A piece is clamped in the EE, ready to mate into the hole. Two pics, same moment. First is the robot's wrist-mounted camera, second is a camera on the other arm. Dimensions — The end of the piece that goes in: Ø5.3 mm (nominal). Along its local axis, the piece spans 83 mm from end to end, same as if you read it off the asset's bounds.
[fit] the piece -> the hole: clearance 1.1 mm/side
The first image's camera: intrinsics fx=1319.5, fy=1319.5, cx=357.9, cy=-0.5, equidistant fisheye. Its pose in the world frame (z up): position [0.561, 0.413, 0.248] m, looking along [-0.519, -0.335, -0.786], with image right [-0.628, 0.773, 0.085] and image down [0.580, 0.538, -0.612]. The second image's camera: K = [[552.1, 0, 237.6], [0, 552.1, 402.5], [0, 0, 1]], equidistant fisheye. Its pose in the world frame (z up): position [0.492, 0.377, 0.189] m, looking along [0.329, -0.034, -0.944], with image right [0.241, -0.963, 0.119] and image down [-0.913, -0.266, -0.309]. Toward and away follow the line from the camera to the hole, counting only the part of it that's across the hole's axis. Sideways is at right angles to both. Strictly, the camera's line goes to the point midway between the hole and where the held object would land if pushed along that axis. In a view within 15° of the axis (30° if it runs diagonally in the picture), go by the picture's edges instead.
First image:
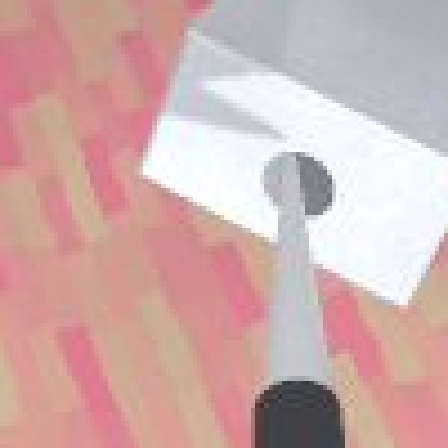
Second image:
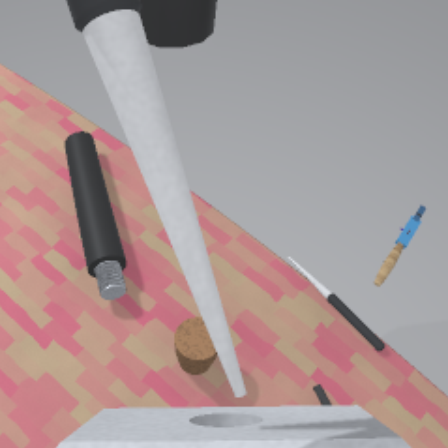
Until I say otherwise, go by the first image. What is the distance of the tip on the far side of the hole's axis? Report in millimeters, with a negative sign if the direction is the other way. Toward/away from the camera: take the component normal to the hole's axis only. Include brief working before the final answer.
The first image: tip at (290, 157), hole at (298, 185)
The second image: tip at (241, 395), hole at (226, 419)
Let g be the gap along the axis, d the offset away from the first image's camera, and s the offset to the right in the first image
s ≈ -2.1 mm
In the first image it looks -1.8 mm out along the axis: 0.58 g + 0.82 d + 0.01 s = -1.8
In the second image it looks 2.2 mm out along the axis: 0.98 g + 0.19 d + 0.03 s = 2.2
Solving: g = 3.2 mm, d = -4.4 mm
Answer: -4.4
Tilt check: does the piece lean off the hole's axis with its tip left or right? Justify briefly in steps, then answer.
Tip at (290, 157)
30 mm back along its center line: (295, 353)
If it were straight, that would be at (162, 341)
The difference has a component of 116.5 px right
At about 13.45 px/mm, that's 116.5 / 13.45 = 8.7 mm
Its rear end leans asin(8.7 / 30) = 17° that way, so its tip points left
Answer: left
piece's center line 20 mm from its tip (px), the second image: (166, 182)
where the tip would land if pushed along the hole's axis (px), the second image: (241, 429)
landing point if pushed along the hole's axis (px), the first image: (301, 141)
